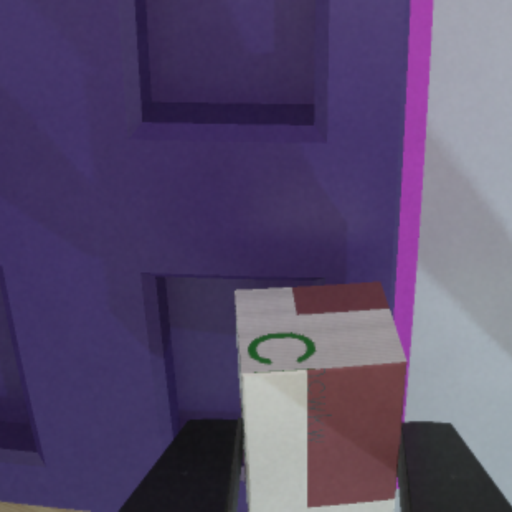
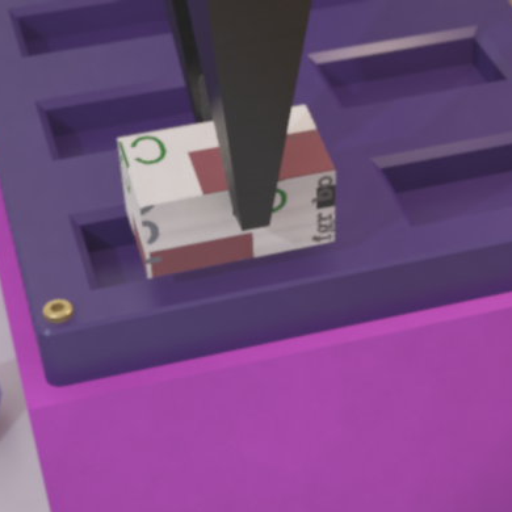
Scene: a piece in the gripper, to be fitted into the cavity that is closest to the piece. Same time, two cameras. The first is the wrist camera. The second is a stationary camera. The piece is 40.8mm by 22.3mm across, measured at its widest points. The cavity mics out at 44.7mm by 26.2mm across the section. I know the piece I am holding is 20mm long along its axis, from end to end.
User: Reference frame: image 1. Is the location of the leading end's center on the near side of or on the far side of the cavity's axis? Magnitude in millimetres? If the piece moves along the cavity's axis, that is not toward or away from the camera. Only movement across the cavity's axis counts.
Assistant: near side, 9 mm

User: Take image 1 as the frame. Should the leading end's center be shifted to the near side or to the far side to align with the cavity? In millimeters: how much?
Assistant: far side, 9 mm

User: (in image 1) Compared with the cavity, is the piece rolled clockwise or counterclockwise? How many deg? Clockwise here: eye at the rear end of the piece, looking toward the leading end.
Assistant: 0°

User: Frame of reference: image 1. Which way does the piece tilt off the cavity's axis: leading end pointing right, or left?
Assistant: left
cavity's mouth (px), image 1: [237, 388]
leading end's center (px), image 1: [307, 385]
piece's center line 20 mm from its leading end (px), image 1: [323, 471]
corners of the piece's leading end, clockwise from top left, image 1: [234, 289], [380, 280], [369, 464], [244, 474]
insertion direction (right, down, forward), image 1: [0.00, -0.35, 0.94]
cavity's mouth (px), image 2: [185, 230]
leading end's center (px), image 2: [229, 226]
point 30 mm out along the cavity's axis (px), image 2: [172, 114]
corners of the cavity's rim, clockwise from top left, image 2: [78, 217], [266, 182], [296, 244], [97, 283]
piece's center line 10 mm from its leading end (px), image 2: [227, 191]
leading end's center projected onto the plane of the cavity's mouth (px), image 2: [232, 255]
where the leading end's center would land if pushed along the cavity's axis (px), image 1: [308, 356]
